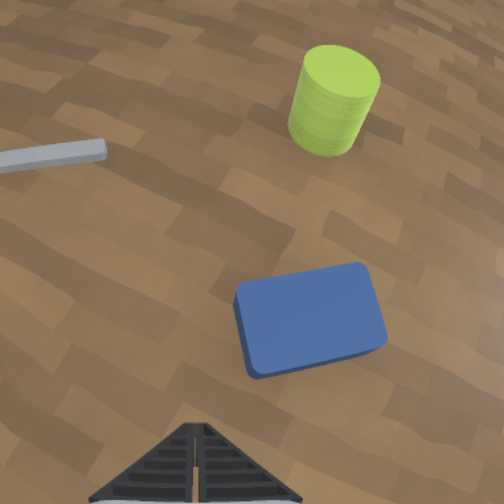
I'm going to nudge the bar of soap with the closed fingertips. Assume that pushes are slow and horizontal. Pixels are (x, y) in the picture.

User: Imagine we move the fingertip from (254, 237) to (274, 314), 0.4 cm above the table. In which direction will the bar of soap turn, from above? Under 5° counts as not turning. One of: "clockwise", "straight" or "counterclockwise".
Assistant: counterclockwise
